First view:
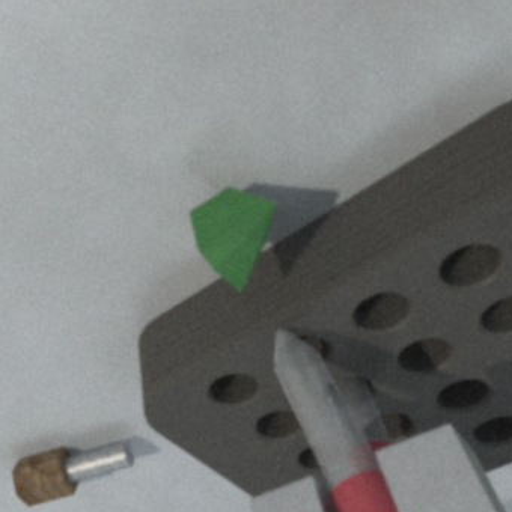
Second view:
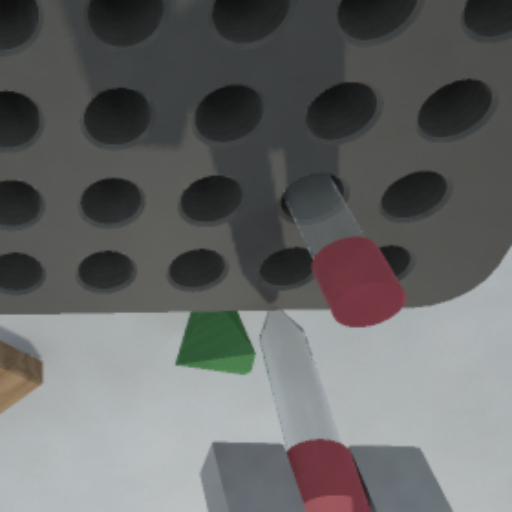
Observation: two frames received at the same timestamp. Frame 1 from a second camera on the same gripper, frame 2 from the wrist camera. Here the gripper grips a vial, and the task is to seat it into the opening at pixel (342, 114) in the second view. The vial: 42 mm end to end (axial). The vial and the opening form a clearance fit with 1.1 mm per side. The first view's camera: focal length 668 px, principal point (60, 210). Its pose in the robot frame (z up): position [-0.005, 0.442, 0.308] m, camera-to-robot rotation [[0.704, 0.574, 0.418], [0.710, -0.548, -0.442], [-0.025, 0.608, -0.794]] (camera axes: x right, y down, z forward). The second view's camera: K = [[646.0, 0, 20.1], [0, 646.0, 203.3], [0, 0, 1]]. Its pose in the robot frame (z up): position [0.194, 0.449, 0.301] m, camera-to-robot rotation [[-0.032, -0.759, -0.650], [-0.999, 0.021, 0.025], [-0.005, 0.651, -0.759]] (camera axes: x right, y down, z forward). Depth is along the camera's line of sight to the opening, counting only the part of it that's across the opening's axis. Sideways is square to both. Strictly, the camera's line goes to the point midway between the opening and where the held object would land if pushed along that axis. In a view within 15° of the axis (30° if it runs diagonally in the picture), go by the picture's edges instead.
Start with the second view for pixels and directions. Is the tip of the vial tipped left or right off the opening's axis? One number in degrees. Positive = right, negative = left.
+2
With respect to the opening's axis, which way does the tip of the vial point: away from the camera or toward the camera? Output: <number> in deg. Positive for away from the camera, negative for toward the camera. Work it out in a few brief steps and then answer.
If it were straight, the vial would be seen about 53° from end-on
It's seen about 46° from end-on
Its rear end leans 53 - 46 = 7° toward the camera, so its tip points away from the camera
Answer: +7
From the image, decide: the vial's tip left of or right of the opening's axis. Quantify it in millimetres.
Left, 23.8 mm
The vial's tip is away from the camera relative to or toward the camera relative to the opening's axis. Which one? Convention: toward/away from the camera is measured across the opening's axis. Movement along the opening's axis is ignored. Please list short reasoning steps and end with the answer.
The second view: tip at (274, 309), opening at (342, 114)
The first view: tip at (281, 332), opening at (389, 429)
Let g be the gap along the axis, d the offset away from the second view's camera, and s the offset to the right in the second view
s ≈ -23.8 mm
In the second view it looks 26.1 mm out along the axis: 0.65 g + 0.75 d + 0.12 s = 26.1
In the first view it looks -21.5 mm out along the axis: 0.85 g - 0.36 d + 0.38 s = -21.5
Solving: g = 1.2 mm, d = 37.5 mm
Answer: Away
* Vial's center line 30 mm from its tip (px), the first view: (353, 472)
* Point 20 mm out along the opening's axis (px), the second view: (400, 197)
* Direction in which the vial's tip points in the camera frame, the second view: [0.11, -0.58, 0.81]
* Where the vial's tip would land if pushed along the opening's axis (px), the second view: (272, 305)
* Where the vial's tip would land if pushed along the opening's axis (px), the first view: (279, 327)
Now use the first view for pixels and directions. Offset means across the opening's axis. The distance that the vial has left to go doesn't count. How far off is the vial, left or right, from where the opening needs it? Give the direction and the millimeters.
13.3 mm left
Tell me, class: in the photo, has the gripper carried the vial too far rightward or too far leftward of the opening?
It has carried it too far leftward.
